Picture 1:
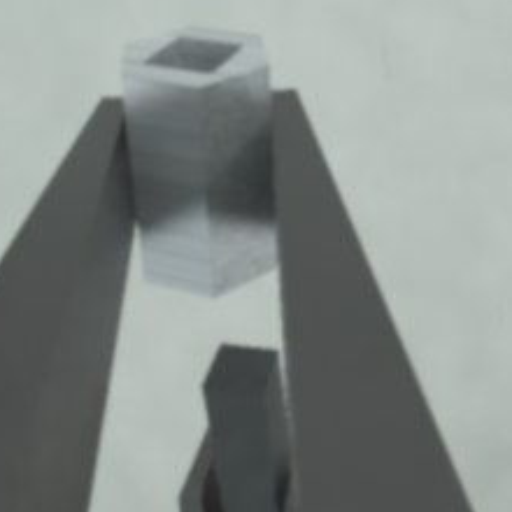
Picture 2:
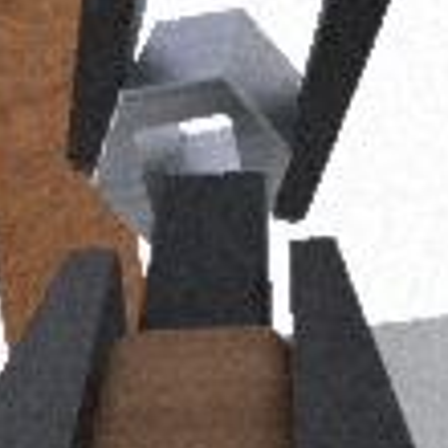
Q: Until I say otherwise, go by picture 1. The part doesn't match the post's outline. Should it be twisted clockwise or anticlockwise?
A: anticlockwise

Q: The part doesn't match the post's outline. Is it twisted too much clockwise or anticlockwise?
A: clockwise

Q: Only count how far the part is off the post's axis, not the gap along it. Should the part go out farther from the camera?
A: No

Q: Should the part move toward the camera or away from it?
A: toward

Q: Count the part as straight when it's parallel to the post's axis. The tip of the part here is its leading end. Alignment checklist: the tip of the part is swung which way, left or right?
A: left

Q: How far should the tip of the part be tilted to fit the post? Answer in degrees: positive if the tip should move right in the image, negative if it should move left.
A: +4°

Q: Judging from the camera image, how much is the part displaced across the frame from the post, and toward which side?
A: 2.0 mm toward the left

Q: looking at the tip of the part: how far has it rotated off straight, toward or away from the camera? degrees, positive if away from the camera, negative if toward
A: -2°
